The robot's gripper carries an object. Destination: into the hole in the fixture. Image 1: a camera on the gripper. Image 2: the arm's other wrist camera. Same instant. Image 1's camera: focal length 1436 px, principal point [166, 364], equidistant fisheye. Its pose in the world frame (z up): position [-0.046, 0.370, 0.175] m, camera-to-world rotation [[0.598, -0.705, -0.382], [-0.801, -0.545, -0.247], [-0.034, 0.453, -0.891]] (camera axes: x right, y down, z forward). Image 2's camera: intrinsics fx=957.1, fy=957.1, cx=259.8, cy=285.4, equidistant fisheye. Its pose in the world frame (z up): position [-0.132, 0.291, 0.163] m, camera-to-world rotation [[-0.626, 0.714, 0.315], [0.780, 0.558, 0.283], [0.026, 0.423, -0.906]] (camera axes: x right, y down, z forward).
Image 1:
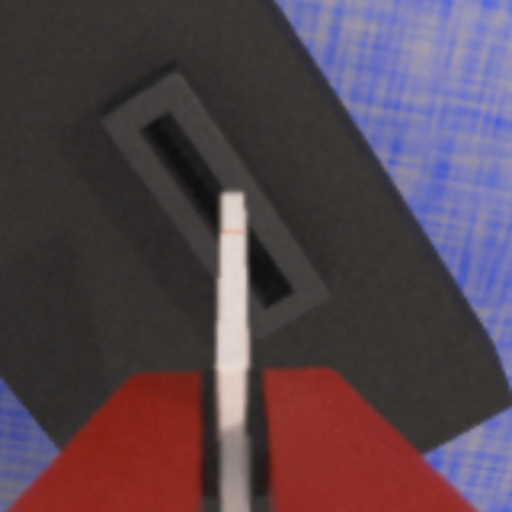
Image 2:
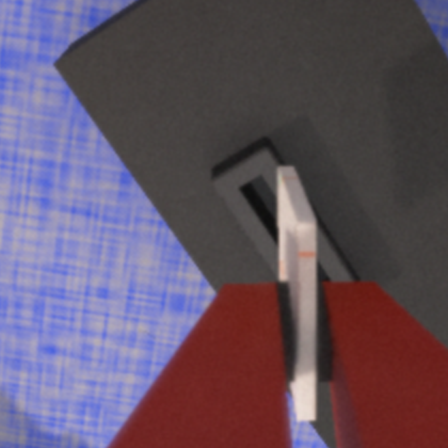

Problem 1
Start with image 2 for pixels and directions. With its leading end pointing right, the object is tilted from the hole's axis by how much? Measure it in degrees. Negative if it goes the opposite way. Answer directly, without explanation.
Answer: -2
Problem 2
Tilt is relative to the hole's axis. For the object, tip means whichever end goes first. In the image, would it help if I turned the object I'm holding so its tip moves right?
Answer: Yes
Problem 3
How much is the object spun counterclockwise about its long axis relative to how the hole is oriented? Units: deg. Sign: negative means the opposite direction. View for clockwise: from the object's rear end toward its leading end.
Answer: -31
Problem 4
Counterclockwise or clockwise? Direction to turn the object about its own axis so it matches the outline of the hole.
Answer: counterclockwise
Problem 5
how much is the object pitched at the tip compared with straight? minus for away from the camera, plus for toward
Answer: -7°
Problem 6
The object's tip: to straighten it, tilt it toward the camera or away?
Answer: Toward, by 7°.
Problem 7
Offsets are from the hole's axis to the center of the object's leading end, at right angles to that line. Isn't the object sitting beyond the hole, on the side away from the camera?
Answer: No
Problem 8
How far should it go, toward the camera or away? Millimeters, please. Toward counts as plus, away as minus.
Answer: -5 mm
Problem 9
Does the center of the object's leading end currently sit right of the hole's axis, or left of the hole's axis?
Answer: left
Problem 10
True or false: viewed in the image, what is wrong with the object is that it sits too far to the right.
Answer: False
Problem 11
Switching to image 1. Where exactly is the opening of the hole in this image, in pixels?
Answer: [218, 212]
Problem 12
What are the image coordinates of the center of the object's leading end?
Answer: [236, 293]
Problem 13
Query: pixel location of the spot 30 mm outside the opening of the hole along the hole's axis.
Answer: [218, 327]
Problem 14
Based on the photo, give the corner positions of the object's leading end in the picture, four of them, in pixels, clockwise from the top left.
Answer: [222, 193], [243, 192], [248, 386], [229, 386]
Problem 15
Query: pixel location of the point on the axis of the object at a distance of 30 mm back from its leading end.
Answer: [233, 466]
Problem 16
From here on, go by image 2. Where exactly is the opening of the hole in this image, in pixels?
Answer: [293, 247]
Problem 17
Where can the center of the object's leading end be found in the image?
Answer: [286, 247]
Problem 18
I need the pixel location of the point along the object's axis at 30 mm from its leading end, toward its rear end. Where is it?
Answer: [305, 319]
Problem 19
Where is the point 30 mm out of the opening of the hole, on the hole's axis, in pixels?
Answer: [307, 337]
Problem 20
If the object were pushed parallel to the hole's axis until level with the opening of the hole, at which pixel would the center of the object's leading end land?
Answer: [282, 218]
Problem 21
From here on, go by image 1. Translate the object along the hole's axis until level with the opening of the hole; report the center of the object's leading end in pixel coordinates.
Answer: [235, 252]
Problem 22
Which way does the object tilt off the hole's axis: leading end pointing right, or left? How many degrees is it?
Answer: right, 1°
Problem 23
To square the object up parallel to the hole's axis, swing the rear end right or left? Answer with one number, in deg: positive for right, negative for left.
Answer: 1
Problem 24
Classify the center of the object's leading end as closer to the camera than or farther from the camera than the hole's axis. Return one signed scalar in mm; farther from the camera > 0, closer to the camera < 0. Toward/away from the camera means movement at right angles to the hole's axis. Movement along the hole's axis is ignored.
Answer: 5
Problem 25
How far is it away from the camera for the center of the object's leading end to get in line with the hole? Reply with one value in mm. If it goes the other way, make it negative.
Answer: -5
